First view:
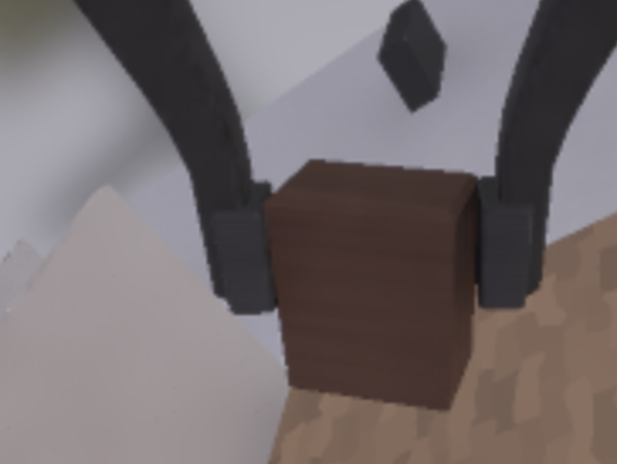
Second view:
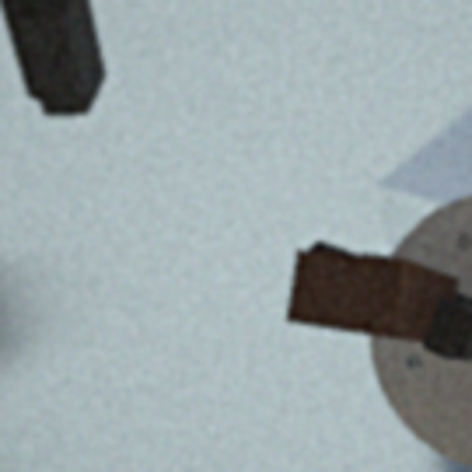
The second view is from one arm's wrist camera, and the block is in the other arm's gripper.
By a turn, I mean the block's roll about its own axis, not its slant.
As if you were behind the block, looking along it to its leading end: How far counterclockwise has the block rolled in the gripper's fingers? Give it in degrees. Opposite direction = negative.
-16
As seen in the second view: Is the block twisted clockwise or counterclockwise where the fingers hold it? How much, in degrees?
counterclockwise, 16°
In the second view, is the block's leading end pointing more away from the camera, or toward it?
toward
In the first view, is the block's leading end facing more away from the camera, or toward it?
away
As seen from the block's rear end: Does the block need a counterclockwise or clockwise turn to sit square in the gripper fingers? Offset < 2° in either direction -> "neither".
counterclockwise
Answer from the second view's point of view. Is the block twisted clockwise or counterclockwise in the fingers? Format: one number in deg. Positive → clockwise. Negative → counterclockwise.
-16
